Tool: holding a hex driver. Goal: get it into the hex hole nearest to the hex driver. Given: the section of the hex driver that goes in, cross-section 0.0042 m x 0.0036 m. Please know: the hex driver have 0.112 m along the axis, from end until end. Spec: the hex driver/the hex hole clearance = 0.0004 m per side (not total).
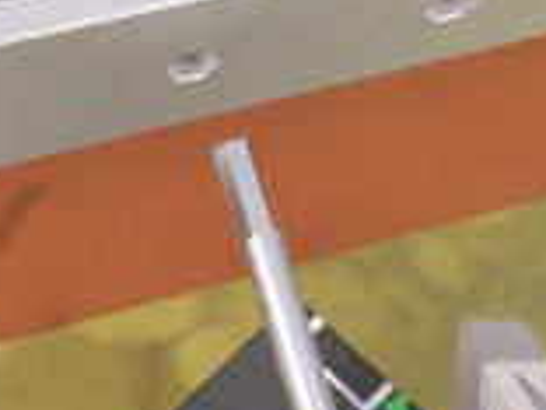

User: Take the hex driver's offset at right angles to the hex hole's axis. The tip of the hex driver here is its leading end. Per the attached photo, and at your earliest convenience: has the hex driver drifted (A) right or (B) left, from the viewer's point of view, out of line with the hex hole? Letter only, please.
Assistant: A
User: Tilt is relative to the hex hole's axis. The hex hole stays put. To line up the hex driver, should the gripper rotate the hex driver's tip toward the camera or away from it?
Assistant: Rotate the tip 9° away from the camera.
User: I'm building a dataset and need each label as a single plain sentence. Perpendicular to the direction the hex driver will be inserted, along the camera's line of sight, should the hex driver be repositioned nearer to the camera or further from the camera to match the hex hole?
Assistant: It should be repositioned nearer to the camera.
